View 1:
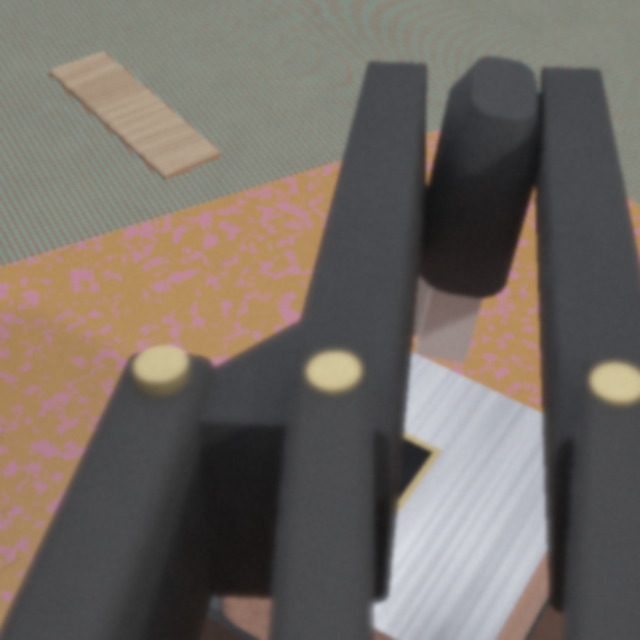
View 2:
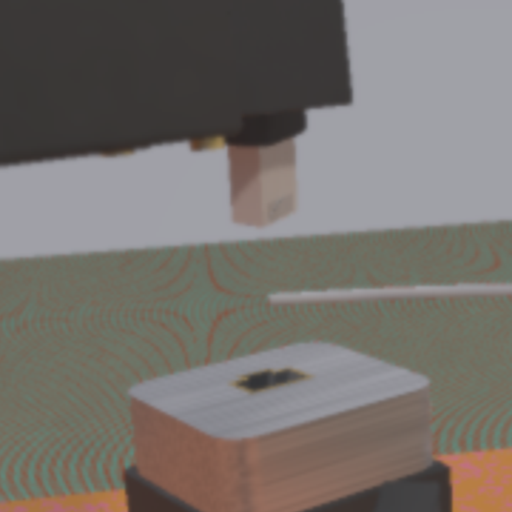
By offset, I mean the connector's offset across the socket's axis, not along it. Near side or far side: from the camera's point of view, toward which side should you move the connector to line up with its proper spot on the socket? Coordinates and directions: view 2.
Far side
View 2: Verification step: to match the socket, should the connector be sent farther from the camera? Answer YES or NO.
YES
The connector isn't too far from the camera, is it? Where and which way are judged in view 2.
No, it isn't.
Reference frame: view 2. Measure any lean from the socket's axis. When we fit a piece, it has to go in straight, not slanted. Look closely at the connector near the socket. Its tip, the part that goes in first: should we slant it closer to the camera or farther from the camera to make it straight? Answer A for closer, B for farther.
A
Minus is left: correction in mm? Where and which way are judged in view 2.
-1.5 mm
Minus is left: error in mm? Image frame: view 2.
1.5 mm
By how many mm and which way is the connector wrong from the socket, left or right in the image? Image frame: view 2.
1.5 mm right
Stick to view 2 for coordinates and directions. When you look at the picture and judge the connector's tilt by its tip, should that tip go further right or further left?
The tip should go further right.
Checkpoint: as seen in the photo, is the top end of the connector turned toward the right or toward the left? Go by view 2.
right
